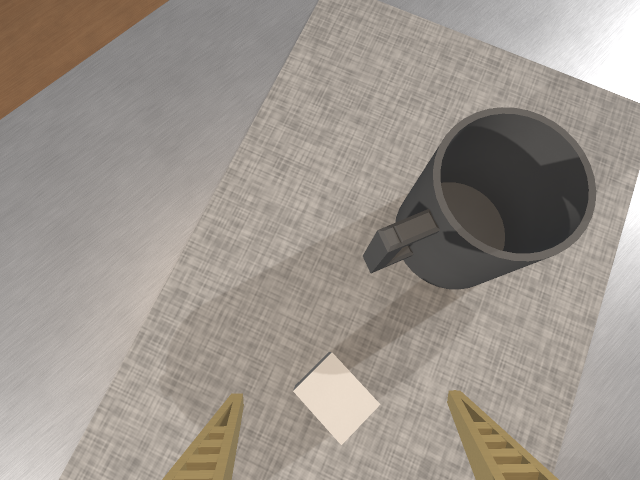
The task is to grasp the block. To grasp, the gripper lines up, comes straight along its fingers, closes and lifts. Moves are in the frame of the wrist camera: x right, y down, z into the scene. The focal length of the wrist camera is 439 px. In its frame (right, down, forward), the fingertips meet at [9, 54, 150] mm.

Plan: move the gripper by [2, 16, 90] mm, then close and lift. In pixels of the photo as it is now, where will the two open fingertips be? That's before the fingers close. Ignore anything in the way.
[275, 369] and [403, 367]

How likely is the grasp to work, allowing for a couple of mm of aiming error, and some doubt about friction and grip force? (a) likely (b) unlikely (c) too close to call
b

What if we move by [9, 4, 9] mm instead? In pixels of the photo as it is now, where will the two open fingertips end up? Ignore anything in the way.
[271, 400] and [463, 397]

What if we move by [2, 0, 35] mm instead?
[263, 369] and [428, 367]

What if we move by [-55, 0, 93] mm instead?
[173, 338] and [300, 336]
